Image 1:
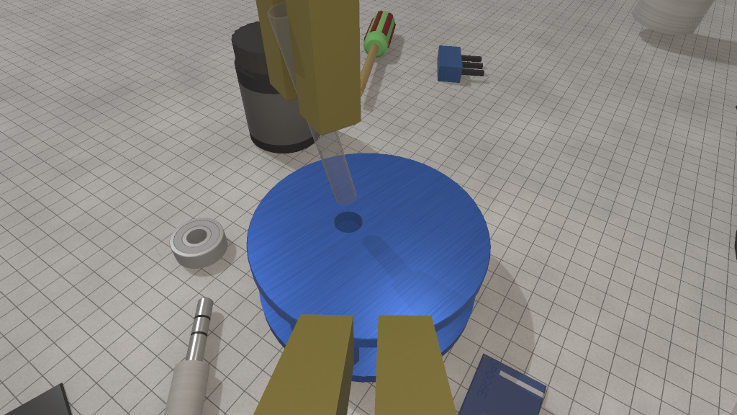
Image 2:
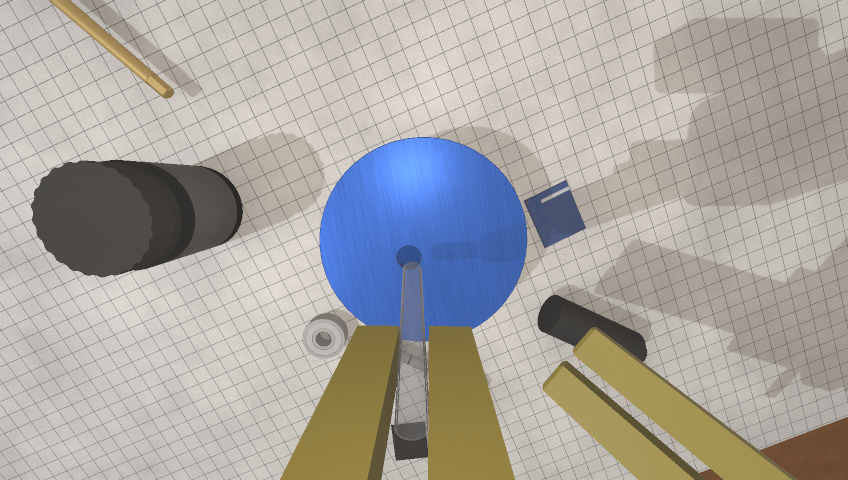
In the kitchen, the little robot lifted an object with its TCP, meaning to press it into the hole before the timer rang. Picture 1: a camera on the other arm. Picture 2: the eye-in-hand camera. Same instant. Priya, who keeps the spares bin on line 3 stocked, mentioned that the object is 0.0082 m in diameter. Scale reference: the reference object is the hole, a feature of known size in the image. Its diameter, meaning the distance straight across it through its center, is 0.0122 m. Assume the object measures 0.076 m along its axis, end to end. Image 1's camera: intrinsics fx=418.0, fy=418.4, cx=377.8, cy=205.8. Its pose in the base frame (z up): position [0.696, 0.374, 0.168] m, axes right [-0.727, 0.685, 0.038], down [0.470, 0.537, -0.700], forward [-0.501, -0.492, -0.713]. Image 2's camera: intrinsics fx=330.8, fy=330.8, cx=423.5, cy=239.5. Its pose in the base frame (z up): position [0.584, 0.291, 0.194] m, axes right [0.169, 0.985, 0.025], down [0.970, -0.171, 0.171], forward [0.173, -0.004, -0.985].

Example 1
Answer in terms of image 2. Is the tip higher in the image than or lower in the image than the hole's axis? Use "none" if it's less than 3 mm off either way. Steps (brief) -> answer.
Tip at [412, 269], hole at [409, 257]
Gap along the axis ≈ 17.1 mm
Pushed straight in, it lands at [412, 260]
Its miss has a component of 3.4 px toward the bottom of the picture
Scale that way ≈ 2.0 px/mm
Offset = 3.4 / 2.0 = 1.7 mm
=> none
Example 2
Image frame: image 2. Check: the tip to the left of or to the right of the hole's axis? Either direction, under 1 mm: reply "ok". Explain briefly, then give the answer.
Tip at [412, 269], hole at [409, 257]
Gap along the axis ≈ 17.1 mm
Pushed straight in, it lands at [412, 260]
Its miss has a component of 3.6 px to the right
Scale that way ≈ 2.05 px/mm
Offset = 3.6 / 2.05 = 1.8 mm
=> right
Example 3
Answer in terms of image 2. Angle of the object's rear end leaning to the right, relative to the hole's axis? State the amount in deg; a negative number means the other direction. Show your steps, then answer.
Tip at [412, 269]
50 mm back along its center line: [412, 348]
If it were straight, that would be at [410, 314]
The difference has a component of 1.3 px to the right
At about 3.4 px/mm, that's 1.3 / 3.4 = 0.4 mm
Its rear end leans asin(0.4 / 50) = 0° that way
=> 0
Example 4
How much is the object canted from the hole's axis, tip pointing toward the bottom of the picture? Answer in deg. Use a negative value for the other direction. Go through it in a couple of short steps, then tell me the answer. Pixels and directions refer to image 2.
Tip at [412, 269]
50 mm back along its center line: [412, 348]
If it were straight, that would be at [410, 314]
The difference has a component of 35.8 px toward the bottom of the picture
At about 3.19 px/mm, that's 35.8 / 3.19 = 11.2 mm
Its rear end leans asin(11.2 / 50) = 13° that way, so its tip points toward the top of the picture
=> -13
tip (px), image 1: [346, 197]
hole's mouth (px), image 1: [348, 221]
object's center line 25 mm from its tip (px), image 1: [331, 152]
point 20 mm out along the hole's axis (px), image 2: [408, 267]
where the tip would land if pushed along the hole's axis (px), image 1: [347, 226]
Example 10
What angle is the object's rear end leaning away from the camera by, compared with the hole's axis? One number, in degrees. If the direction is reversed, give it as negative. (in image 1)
-7
